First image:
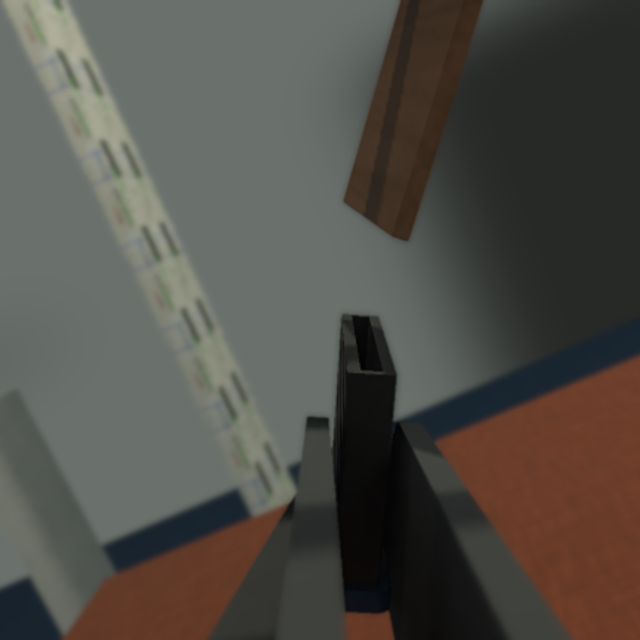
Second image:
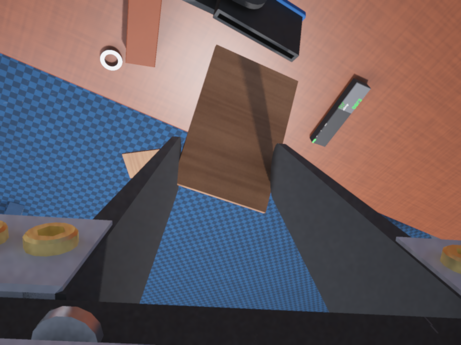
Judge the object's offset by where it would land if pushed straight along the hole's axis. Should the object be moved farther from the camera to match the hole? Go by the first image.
No
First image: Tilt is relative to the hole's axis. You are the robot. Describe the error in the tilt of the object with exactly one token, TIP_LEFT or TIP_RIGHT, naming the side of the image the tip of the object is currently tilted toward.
TIP_LEFT
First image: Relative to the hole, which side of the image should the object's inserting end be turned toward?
Right
